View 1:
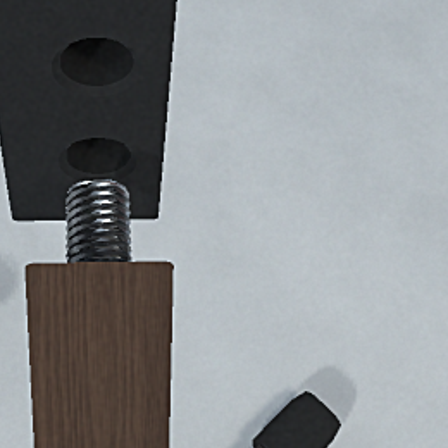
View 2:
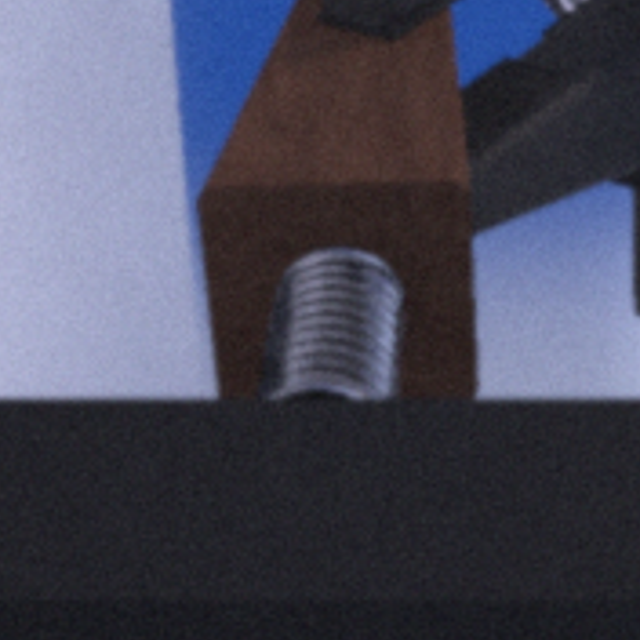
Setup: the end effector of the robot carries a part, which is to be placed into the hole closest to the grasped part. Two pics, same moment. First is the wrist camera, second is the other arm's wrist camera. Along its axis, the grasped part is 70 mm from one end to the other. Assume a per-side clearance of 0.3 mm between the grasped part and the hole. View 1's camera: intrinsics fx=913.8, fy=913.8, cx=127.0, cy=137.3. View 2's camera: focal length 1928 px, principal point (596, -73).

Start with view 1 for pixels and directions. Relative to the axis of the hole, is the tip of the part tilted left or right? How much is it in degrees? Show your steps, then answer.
Tip at (97, 193)
30 mm back along its center line: (100, 381)
If it were straight, that would be at (98, 378)
The difference has a component of 2.0 px right
At about 7.33 px/mm, that's 2.0 / 7.33 = 0.3 mm
Its back end leans asin(0.3 / 30) = 1° that way, so its tip points left
Answer: left, 1 degree
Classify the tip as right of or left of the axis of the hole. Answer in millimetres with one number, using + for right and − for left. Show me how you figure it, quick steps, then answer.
Tip at (97, 193), hole at (97, 161)
Gap along the axis ≈ 8.4 mm
Pushed straight in, it lands at (97, 149)
Its miss has a component of 0.2 px left
Scale that way ≈ 6.16 px/mm
Offset = 0.2 / 6.16 = 0.0 mm
Answer: 0.0
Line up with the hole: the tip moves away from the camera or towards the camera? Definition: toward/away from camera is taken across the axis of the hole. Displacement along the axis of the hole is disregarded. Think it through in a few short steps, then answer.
View 1: tip at (97, 193), hole at (97, 161)
View 2: tip at (320, 443), hole at (252, 527)
Let g be the gap along the axis, d the offset away from view 1's camera, and s the offset to the right in view 1
s ≈ 0.0 mm
In view 1 it looks 5.0 mm out along the axis: 0.82 g + 0.58 d = 5.0
In view 2 it looks 3.2 mm across the axis (right is positive): -0.97 d - 0.26 s = 3.2
Solving: g = 8.4 mm, d = -3.3 mm
Answer: away
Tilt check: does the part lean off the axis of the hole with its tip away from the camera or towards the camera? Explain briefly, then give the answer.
Tip at (97, 193)
30 mm back along its center line: (100, 381)
If it were straight, that would be at (98, 378)
The difference has a component of 2.9 px away from the camera
At about 2.81 px/mm, that's 2.9 / 2.81 = 1.0 mm
Its back end leans asin(1.0 / 30) = 2° that way, so its tip points towards the camera
Answer: towards
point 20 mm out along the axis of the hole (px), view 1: (98, 269)
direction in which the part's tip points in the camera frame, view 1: [-0.03, -0.82, 0.57]
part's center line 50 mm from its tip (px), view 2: (372, 88)
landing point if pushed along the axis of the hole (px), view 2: (302, 527)
